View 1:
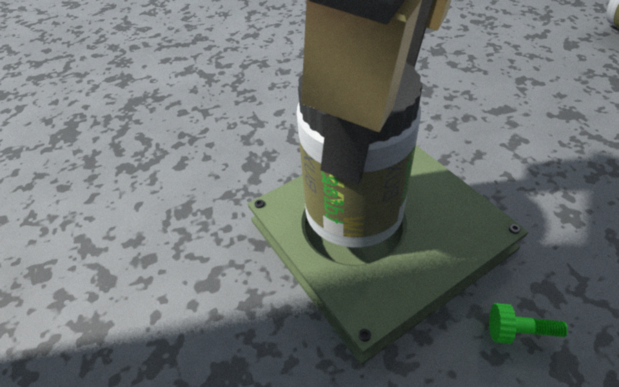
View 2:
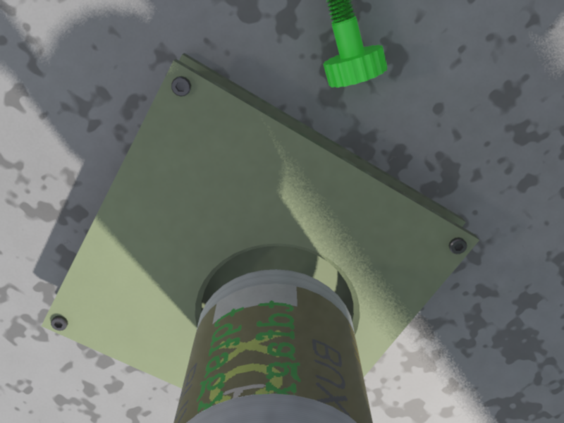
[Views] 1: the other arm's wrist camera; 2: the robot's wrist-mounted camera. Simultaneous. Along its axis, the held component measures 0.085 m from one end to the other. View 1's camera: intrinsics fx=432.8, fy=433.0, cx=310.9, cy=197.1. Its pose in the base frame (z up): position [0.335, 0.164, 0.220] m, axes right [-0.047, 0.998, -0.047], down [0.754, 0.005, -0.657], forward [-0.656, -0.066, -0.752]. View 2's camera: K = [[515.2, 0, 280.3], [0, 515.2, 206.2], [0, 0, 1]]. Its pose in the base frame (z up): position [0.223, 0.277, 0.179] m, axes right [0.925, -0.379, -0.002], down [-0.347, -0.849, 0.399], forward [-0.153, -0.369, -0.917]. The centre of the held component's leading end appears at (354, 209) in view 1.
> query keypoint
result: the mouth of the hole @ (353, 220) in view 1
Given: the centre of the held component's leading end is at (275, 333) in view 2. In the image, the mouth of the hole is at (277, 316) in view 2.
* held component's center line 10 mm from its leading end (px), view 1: (354, 197)
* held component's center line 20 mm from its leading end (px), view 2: (274, 372)
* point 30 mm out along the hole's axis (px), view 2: (276, 372)
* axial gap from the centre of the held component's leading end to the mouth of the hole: 9.8 mm
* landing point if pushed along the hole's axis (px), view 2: (275, 317)
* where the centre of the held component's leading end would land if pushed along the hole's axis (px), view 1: (353, 220)
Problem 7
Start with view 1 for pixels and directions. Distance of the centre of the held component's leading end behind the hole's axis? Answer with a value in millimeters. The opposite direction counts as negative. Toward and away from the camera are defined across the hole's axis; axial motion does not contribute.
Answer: 0.6
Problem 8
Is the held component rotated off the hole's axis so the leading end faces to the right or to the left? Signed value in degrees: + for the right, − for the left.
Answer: 0
